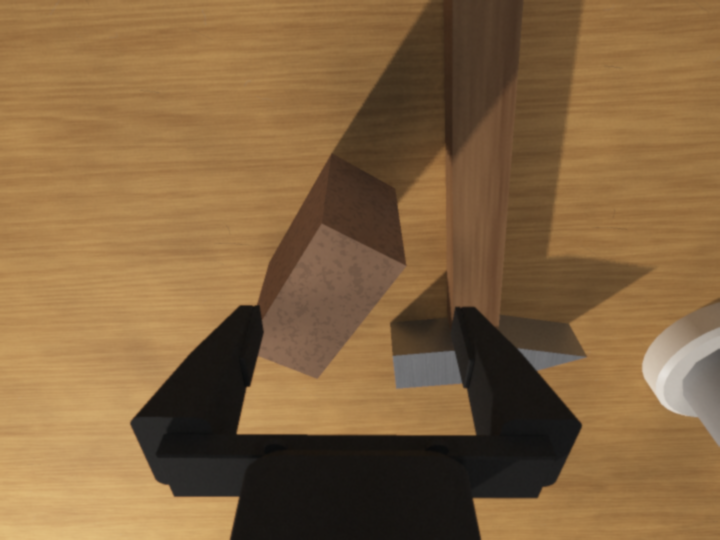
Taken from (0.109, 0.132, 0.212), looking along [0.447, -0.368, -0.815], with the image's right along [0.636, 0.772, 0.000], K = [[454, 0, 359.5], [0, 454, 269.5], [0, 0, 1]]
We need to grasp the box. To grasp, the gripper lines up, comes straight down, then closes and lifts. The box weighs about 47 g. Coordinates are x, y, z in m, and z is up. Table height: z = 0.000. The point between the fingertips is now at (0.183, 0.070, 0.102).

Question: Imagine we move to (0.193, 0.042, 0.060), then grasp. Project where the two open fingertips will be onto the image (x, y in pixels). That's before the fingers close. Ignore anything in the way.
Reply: (251, 296) and (393, 297)

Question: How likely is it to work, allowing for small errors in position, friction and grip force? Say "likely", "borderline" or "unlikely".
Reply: likely
